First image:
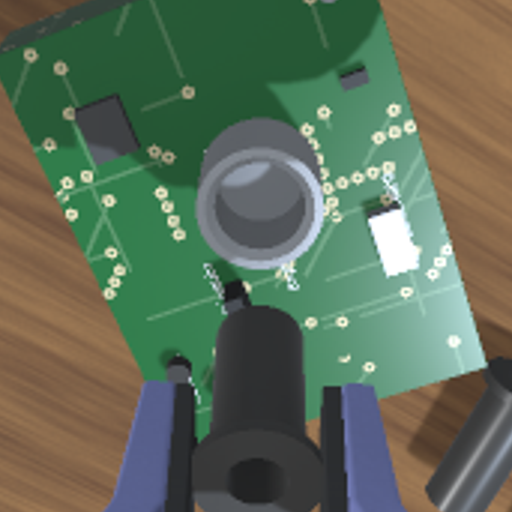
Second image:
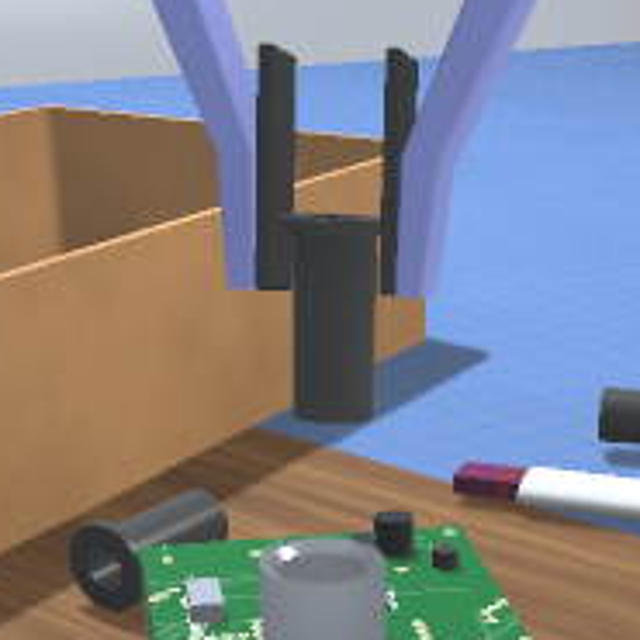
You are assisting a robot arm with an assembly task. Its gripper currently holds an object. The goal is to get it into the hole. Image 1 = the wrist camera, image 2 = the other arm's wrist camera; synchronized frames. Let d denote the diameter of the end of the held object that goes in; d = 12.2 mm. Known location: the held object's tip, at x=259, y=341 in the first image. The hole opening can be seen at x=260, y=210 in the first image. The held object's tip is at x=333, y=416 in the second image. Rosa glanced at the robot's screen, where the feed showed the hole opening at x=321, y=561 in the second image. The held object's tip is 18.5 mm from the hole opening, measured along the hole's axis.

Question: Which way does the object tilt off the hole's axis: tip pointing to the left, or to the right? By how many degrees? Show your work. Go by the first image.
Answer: Tip at x=259, y=341
20 mm back along its center line: x=257, y=435
If it were straight, that would be at x=258, y=418
The difference has a component of 0.5 px to the left
At about 8.02 px/mm, that's 0.5 / 8.02 = 0.1 mm
Its rear end leans asin(0.1 / 20) = 0° that way
=> 0°
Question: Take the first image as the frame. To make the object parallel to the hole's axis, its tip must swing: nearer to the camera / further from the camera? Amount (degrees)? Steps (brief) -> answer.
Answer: Tip at x=259, y=341
20 mm back along its center line: x=257, y=435
If it were straight, that would be at x=258, y=418
The difference has a component of 17.8 px further from the camera
At about 6.75 px/mm, that's 17.8 / 6.75 = 2.6 mm
Its rear end leans asin(2.6 / 20) = 7° that way, so its tip points nearer to the camera
=> Further, 7°
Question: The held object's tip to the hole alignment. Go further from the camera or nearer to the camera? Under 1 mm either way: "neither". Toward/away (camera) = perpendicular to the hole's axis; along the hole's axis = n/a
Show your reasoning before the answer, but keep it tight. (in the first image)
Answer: The first image: tip at x=259, y=341, hole at x=260, y=210
The second image: tip at x=333, y=416, hole at x=321, y=561
Let g be the gap along the axis, d the offset away from the first image's camera, and s the offset to the right in the first image
s ≈ 0.3 mm
In the first image it looks 17.8 mm out along the axis: 0.37 g + 0.93 d = 17.8
In the second image it looks 21.4 mm out along the axis: 0.93 g + 0.37 d + 0.08 s = 21.4
Solving: g = 18.3 mm, d = 11.9 mm
=> Nearer
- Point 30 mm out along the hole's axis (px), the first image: x=258, y=302
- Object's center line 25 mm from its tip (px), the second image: x=335, y=243
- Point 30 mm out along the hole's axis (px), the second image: x=316, y=362
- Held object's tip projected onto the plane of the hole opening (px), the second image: x=336, y=532
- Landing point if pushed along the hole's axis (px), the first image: x=260, y=283
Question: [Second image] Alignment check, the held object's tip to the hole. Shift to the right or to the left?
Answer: Left
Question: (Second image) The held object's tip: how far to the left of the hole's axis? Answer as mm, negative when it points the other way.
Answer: -2.3
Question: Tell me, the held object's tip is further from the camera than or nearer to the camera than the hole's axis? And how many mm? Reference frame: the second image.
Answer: Further, 11.6 mm
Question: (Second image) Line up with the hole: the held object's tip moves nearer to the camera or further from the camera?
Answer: Nearer
